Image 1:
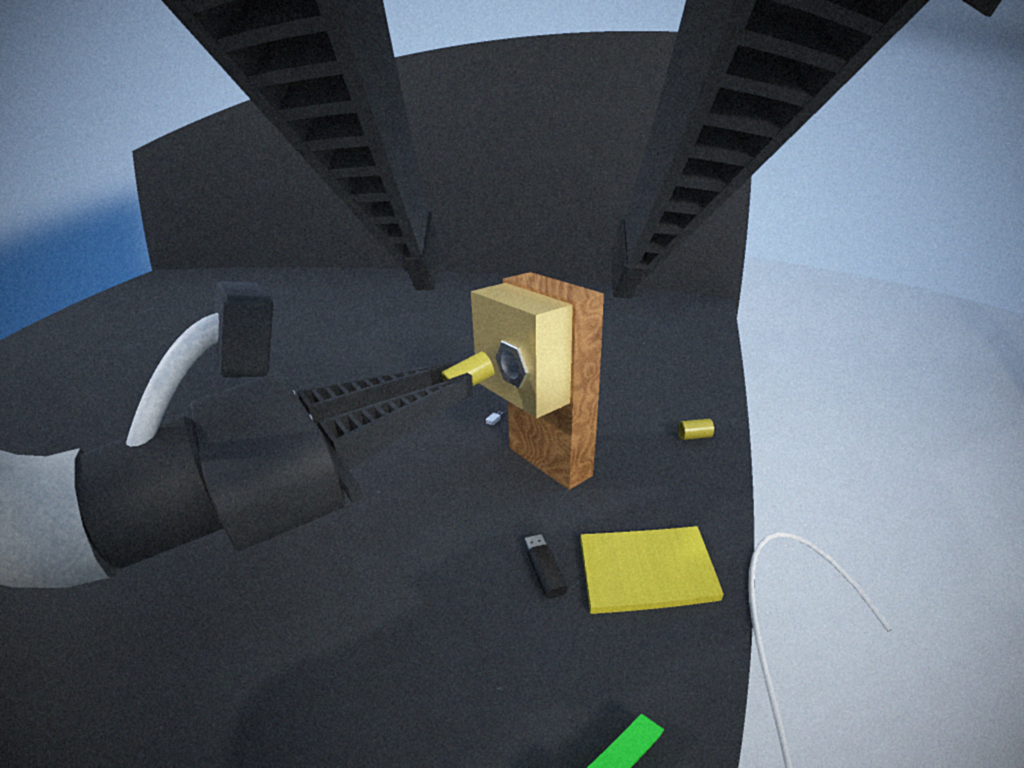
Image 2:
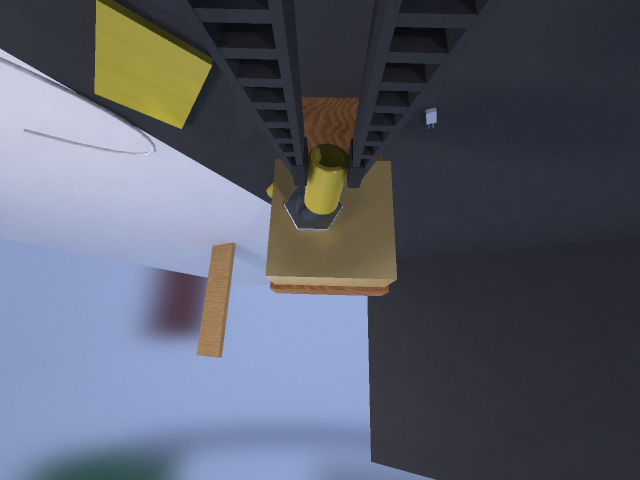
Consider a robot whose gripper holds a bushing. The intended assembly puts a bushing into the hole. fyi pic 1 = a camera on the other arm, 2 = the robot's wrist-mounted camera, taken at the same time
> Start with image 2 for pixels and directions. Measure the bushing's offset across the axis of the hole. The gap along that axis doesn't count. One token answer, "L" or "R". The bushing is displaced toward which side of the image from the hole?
R
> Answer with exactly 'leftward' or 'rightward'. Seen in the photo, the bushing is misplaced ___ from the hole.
rightward
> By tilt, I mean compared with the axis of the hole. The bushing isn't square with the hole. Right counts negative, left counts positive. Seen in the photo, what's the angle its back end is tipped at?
-7°
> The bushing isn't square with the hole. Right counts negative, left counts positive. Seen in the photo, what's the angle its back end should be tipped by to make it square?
7°
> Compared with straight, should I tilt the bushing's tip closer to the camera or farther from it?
Farther from the camera.
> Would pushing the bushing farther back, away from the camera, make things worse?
No
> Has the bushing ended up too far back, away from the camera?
No
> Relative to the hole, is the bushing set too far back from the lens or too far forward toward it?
Too far forward toward the lens, 4.6 mm.
